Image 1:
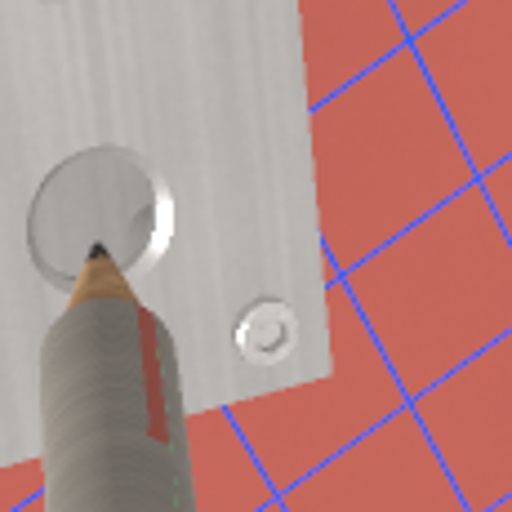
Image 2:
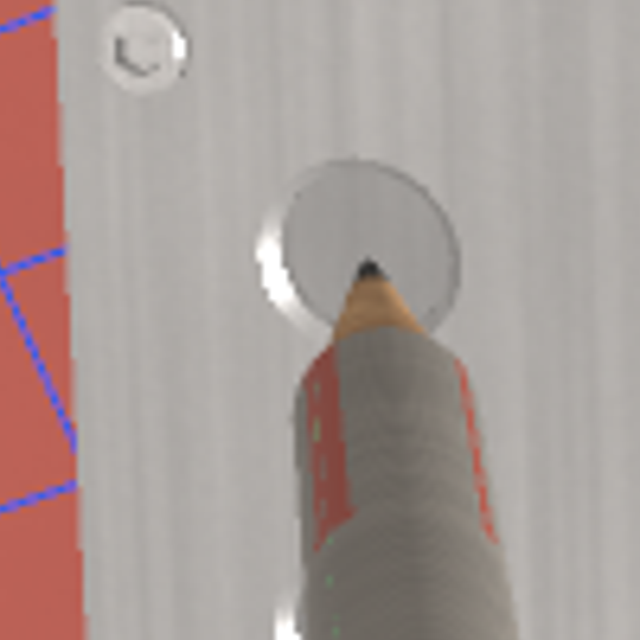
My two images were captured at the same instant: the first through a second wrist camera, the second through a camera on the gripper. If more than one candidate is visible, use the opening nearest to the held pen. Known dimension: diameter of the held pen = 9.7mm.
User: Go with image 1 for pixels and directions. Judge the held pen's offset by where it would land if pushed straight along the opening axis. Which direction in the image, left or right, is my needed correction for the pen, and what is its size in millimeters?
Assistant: Right, 1.3 mm
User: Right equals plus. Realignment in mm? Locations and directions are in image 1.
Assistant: 1.3 mm
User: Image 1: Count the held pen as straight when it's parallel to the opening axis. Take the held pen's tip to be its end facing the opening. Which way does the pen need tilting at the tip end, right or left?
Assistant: Left
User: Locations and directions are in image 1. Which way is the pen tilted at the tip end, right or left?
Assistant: Right
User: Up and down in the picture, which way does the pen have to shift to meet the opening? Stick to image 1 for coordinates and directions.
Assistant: Up
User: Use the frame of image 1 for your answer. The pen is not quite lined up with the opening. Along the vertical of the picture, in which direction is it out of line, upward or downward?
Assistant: Downward
